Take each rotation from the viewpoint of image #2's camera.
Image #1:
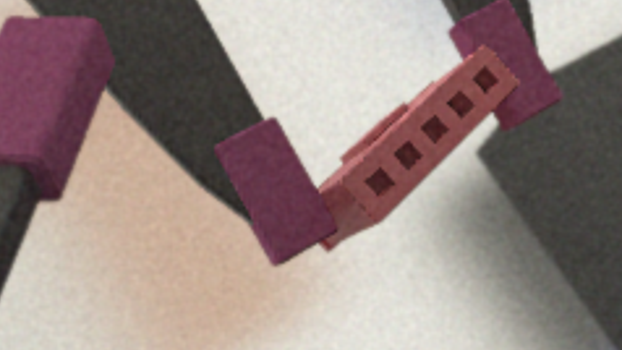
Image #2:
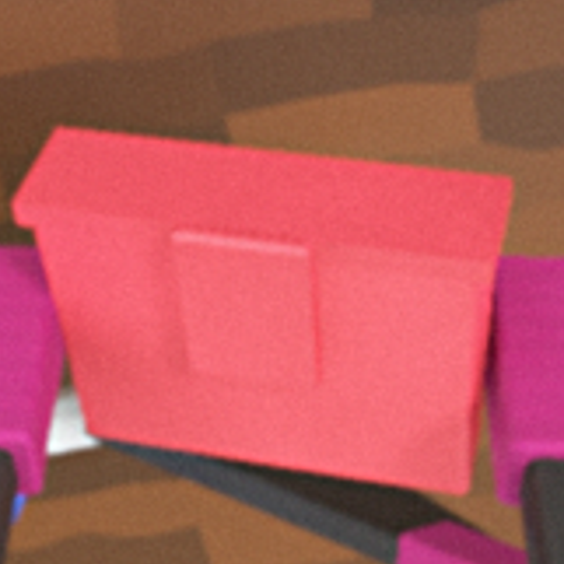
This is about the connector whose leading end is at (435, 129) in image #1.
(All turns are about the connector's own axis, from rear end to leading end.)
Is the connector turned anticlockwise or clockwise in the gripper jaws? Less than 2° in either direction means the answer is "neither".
Clockwise
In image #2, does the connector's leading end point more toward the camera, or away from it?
Away
